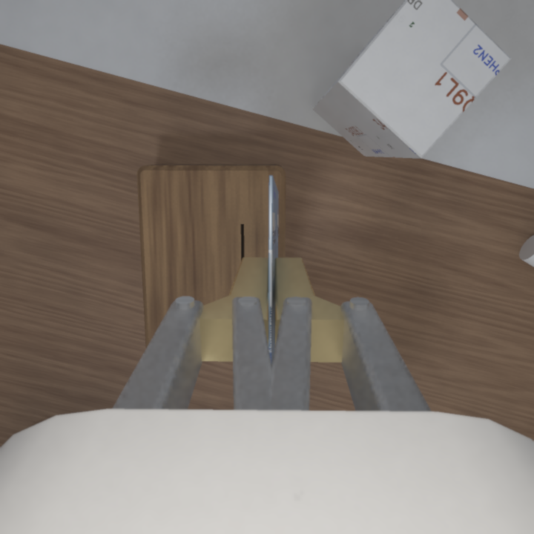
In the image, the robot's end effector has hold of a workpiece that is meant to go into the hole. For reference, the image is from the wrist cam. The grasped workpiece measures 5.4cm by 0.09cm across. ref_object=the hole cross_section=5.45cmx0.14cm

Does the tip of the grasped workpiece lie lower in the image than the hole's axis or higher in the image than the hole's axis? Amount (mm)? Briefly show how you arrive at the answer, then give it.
Tip at [277, 257], hole at [242, 285]
Gap along the axis ≈ 5.5 mm
Pushed straight in, it lands at [276, 254]
Its miss has a component of 31.1 px up in the image
Scale that way ≈ 2.23 px/mm
Offset = 31.1 / 2.23 = 13.9 mm
Answer: 13.9 mm higher

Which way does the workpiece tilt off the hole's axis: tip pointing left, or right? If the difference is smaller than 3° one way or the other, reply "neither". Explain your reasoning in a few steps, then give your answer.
Tip at [277, 257]
50 mm back along its center line: [273, 268]
If it were straight, that would be at [278, 287]
The difference has a component of 4.5 px left
At about 3.05 px/mm, that's 4.5 / 3.05 = 1.5 mm
Its tail end leans asin(1.5 / 50) = 2° that way, so its tip points right
Answer: neither

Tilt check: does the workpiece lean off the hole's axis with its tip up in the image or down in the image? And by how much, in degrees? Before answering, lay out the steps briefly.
Tip at [277, 257]
50 mm back along its center line: [273, 268]
If it were straight, that would be at [278, 287]
The difference has a component of 18.7 px up in the image
At about 2.97 px/mm, that's 18.7 / 2.97 = 6.3 mm
Its tail end leans asin(6.3 / 50) = 7° that way, so its tip points down in the image
Answer: 7° down
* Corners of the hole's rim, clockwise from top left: [240, 226], [244, 226], [244, 342], [241, 342]
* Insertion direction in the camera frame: [0.01, -0.22, 0.98]
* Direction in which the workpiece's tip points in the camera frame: [0.04, -0.09, 0.99]
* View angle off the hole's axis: 15°
